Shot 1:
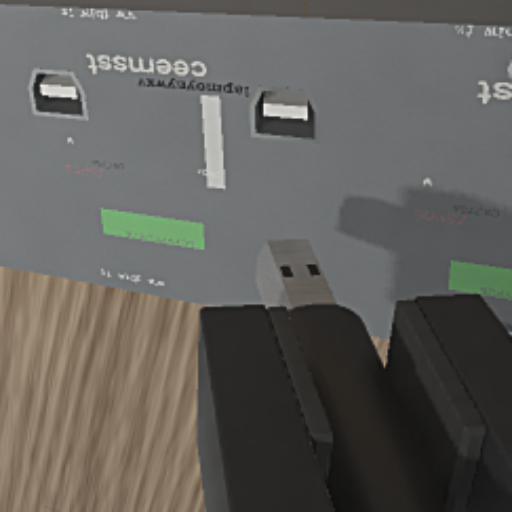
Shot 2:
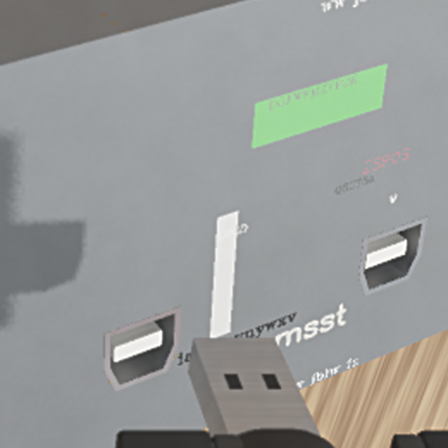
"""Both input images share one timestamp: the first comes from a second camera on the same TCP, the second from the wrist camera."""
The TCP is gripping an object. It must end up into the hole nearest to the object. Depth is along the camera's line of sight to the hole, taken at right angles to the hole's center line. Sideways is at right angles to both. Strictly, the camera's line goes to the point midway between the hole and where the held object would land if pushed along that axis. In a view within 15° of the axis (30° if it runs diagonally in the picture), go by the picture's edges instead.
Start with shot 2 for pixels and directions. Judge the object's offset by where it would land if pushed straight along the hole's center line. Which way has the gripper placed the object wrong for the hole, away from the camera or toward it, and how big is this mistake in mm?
Toward the camera, 11 mm.
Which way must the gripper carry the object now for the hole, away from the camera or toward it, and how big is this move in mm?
Away from the camera, 11 mm.
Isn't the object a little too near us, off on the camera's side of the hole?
Yes
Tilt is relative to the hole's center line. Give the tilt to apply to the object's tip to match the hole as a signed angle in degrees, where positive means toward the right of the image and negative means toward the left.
-17°
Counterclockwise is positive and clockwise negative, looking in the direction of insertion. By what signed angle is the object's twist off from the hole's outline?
-4°
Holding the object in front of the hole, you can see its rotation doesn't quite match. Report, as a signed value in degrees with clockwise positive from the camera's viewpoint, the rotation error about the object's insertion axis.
+4 degrees
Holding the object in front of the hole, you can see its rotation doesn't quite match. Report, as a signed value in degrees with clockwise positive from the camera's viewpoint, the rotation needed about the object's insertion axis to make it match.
-4 degrees
